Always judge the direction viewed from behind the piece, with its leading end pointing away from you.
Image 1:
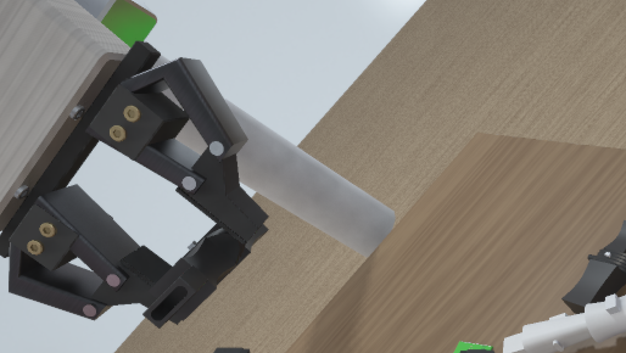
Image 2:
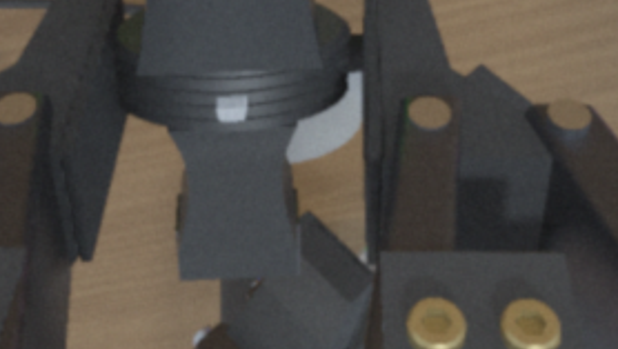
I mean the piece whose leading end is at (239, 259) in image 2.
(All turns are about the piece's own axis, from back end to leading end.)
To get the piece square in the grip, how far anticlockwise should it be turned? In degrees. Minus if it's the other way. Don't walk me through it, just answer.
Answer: -5.1
